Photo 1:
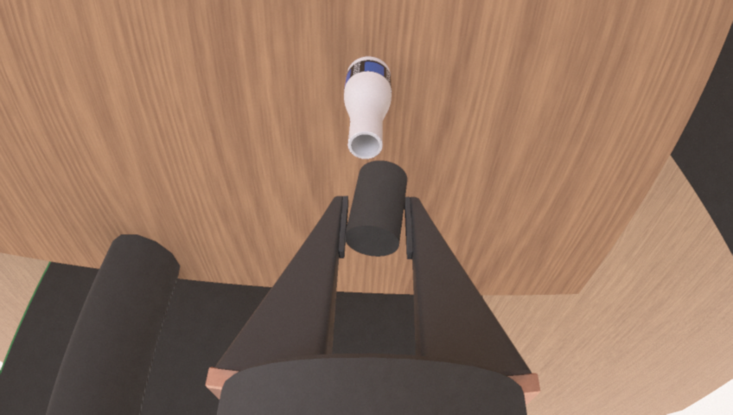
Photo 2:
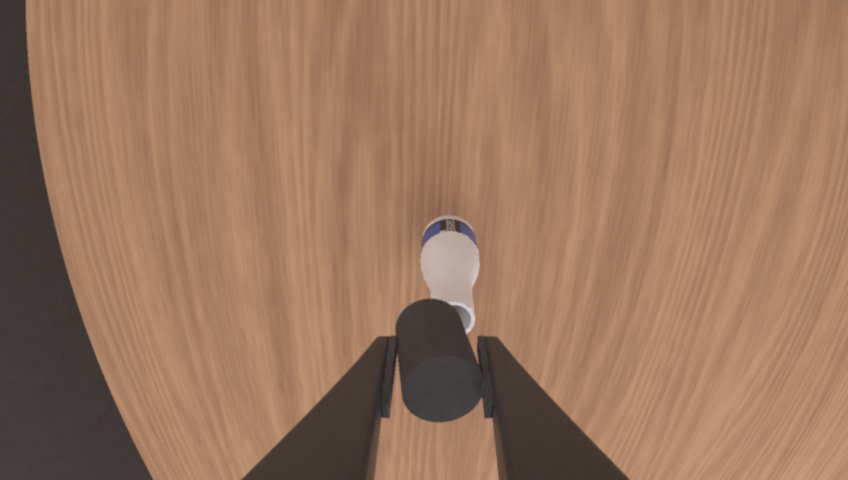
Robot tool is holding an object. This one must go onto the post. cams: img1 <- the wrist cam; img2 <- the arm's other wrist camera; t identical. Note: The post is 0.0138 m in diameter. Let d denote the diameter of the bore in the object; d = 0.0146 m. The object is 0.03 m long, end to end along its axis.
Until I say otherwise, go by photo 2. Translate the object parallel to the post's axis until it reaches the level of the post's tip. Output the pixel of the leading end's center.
(429, 305)
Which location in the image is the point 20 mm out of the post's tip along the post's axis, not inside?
(454, 360)
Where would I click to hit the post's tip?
(452, 320)
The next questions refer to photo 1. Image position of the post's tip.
(365, 145)
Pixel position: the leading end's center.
(383, 177)
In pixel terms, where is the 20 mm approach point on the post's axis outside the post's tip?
(363, 179)
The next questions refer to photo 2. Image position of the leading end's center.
(428, 328)
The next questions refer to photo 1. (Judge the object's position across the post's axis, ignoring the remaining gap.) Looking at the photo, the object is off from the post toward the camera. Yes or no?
No
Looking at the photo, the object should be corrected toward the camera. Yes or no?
Yes
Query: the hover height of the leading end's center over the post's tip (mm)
12.4
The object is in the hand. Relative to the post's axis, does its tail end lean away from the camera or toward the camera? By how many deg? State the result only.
6° away
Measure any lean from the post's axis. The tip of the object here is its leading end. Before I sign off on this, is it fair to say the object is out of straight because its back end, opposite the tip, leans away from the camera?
Yes
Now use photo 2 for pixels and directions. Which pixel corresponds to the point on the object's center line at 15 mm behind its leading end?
(435, 356)
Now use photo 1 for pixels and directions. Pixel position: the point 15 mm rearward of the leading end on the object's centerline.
(377, 207)
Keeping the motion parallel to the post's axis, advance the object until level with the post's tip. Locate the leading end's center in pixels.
(383, 156)
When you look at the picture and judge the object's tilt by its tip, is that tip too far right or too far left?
The tip is too far right.
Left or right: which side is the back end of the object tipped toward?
Left
